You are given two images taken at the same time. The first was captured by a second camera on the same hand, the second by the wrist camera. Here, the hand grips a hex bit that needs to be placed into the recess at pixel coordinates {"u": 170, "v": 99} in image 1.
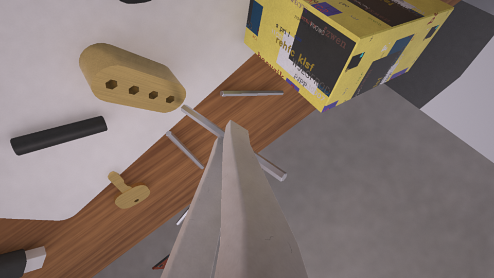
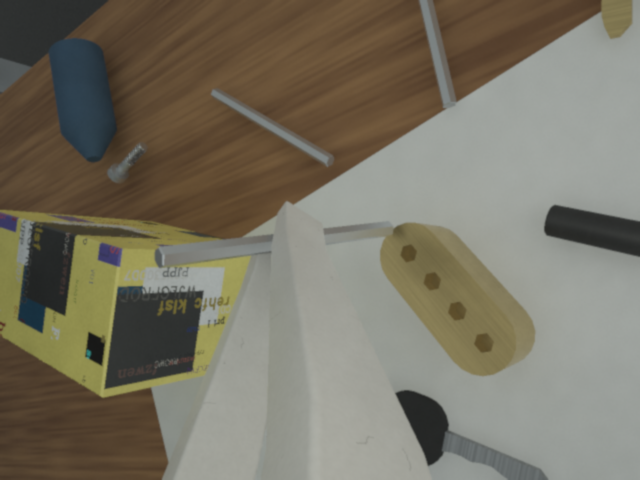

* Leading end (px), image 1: (183, 107)
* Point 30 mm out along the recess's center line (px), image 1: (196, 136)
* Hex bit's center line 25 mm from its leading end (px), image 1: (212, 128)
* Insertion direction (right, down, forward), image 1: [-0.57, -0.68, 0.45]
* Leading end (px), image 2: (388, 228)
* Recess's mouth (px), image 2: (408, 253)
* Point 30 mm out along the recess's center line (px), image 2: (353, 251)
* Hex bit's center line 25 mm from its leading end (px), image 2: (326, 236)
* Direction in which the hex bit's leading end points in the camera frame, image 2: [0.74, -0.10, 0.66]
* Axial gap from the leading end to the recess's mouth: 3.2 mm
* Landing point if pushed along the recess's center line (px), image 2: (393, 229)
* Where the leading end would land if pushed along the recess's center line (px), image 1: (181, 104)
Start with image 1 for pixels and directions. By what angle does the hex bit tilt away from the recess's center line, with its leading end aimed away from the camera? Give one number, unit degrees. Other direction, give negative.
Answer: +5
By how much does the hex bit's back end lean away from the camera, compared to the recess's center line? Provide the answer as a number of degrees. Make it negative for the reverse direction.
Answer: -5
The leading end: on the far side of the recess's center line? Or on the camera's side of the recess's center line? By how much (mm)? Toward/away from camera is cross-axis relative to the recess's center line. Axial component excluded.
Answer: 8.1 mm to the far side
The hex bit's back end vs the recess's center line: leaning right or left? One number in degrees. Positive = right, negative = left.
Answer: +14
